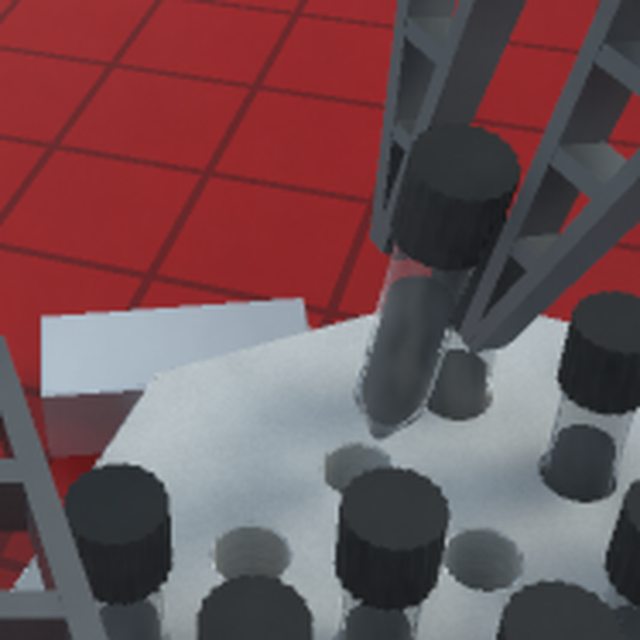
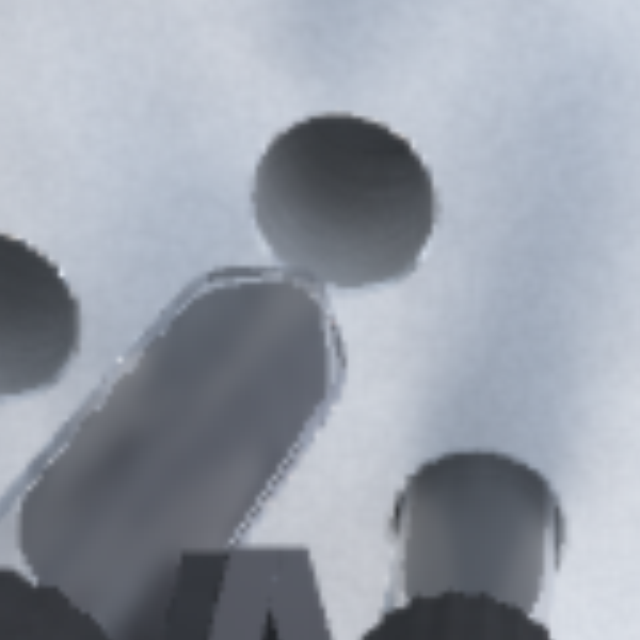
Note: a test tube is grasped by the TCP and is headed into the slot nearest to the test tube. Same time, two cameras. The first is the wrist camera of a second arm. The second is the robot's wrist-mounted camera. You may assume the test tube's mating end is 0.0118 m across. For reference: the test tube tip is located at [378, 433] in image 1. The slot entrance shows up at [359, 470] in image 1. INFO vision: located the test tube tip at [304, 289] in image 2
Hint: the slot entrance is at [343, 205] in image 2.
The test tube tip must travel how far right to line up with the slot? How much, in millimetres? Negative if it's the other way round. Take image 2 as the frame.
1

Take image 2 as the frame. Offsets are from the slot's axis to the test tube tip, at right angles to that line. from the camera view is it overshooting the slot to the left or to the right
to the left

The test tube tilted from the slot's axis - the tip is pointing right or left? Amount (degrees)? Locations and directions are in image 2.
right, 9 degrees

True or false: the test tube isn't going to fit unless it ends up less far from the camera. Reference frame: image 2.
True

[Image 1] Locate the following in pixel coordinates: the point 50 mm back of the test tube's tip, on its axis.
[442, 233]

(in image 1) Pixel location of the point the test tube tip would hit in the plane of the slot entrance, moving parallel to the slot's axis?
[374, 472]

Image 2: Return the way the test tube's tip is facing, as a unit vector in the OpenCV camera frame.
[0.13, -0.49, 0.86]

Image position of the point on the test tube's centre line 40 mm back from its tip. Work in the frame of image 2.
[76, 590]

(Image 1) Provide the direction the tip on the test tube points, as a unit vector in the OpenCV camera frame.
[-0.04, 0.61, 0.79]

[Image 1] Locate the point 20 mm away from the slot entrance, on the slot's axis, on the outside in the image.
[367, 390]

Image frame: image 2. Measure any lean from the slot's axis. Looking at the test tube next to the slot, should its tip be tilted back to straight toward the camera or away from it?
Its tip should be tilted back away from the camera.

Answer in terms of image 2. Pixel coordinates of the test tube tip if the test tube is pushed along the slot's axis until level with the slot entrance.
[320, 234]

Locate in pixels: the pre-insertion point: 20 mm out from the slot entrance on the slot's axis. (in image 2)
[310, 318]

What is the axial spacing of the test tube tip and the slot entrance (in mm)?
10 mm
